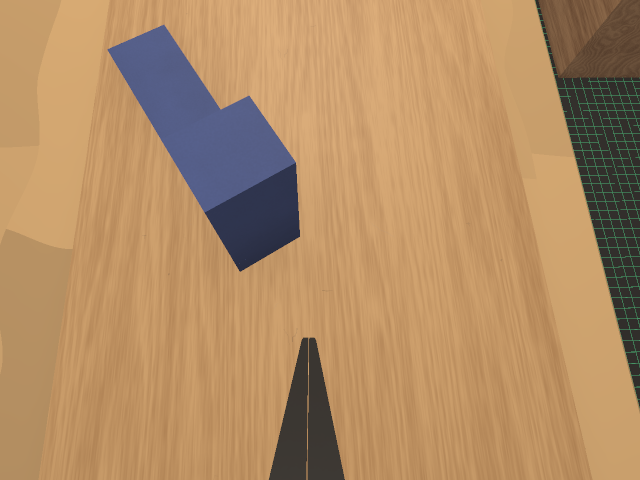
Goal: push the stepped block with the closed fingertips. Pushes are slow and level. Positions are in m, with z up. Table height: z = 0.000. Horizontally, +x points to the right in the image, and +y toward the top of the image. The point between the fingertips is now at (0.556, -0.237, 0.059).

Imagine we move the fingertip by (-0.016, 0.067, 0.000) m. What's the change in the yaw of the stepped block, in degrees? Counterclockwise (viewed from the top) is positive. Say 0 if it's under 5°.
8

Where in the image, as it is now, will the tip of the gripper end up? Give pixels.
(264, 151)
